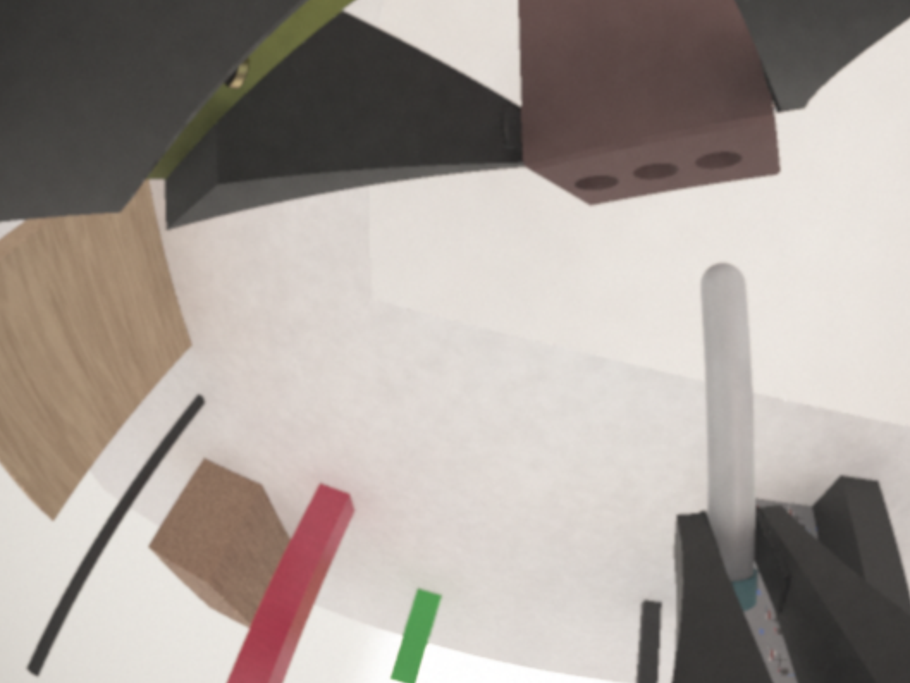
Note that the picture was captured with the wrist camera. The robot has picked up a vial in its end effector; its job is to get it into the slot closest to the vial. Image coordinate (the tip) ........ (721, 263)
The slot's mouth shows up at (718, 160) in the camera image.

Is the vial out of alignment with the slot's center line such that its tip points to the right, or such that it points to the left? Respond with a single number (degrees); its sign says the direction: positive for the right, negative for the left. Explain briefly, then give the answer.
Tip at (721, 263)
50 mm back along its center line: (730, 454)
If it were straight, that would be at (735, 450)
The difference has a component of 4.7 px to the left
At about 3.78 px/mm, that's 4.7 / 3.78 = 1.2 mm
Its rear end leans asin(1.2 / 50) = 1° that way, so its tip points to the right
Answer: 1
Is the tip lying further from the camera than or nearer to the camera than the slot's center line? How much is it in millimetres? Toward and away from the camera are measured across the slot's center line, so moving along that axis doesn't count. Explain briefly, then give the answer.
Tip at (721, 263), slot at (718, 160)
Gap along the axis ≈ 29.3 mm
Pushed straight in, it lands at (707, 160)
Its miss has a component of 1.9 px nearer to the camera
Scale that way ≈ 1.24 px/mm
Offset = 1.9 / 1.24 = 1.5 mm
Answer: 1.5 mm nearer
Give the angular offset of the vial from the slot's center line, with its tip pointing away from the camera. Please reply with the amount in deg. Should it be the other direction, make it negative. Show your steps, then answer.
Tip at (721, 263)
50 mm back along its center line: (730, 454)
If it were straight, that would be at (735, 450)
The difference has a component of 4.2 px nearer to the camera
At about 0.84 px/mm, that's 4.2 / 0.84 = 5.0 mm
Its rear end leans asin(5.0 / 50) = 6° that way, so its tip points further from the camera
Answer: 6
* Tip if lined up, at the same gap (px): (732, 263)
